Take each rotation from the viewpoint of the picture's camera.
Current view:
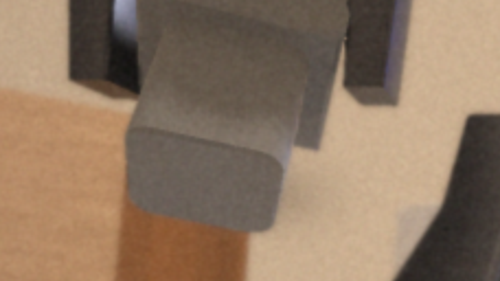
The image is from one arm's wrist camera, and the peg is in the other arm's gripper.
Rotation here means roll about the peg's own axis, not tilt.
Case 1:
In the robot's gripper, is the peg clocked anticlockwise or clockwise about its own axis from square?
clockwise
